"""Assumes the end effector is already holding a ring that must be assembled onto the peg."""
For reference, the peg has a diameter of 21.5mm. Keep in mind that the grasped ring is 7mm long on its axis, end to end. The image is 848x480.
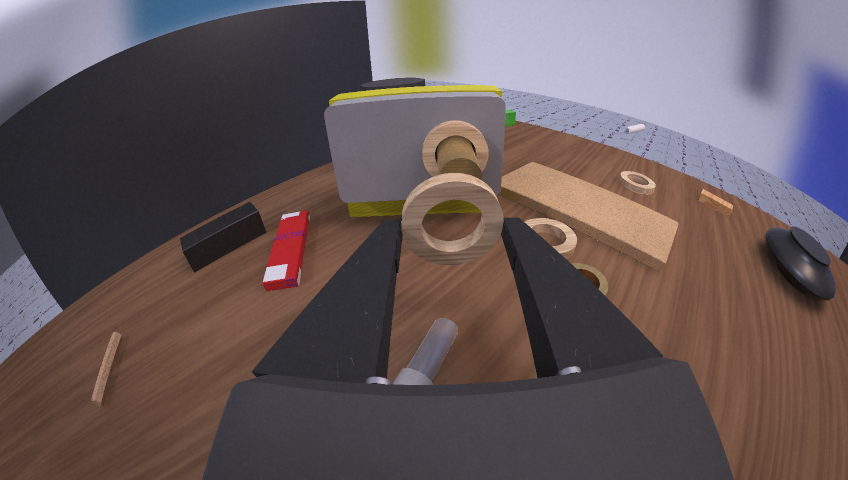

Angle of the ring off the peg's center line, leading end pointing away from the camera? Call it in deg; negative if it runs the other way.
-3
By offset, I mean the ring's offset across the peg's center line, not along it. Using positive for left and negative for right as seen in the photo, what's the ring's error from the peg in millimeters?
+6.6 mm
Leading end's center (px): [451, 216]
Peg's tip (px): [460, 178]
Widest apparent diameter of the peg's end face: 44 px
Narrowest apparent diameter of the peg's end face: 39 px
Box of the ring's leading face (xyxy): [402, 172, 499, 254]
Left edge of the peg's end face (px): [439, 181]
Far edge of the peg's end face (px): [463, 197]
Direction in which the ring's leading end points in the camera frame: [-0.04, -0.62, 0.79]
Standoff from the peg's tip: 34.4 mm
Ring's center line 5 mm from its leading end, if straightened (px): [452, 223]
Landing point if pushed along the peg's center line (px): [447, 179]
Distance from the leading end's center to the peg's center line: 6.6 mm
